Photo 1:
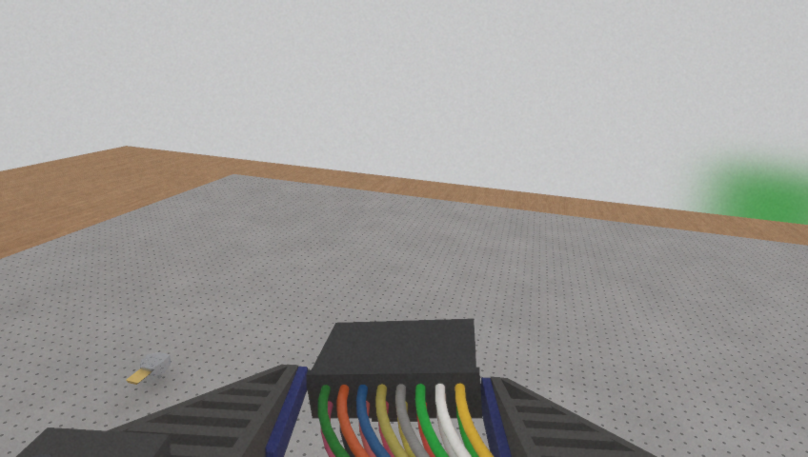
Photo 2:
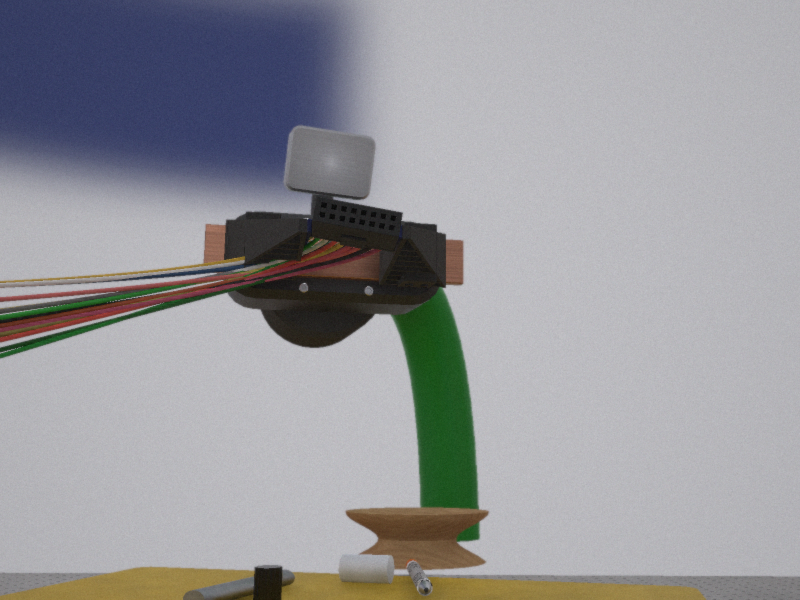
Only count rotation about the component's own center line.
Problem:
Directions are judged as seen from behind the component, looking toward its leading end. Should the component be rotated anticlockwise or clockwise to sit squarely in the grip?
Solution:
clockwise
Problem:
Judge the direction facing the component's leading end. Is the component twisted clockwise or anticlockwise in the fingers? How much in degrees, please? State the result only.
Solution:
clockwise, 8.8 deg
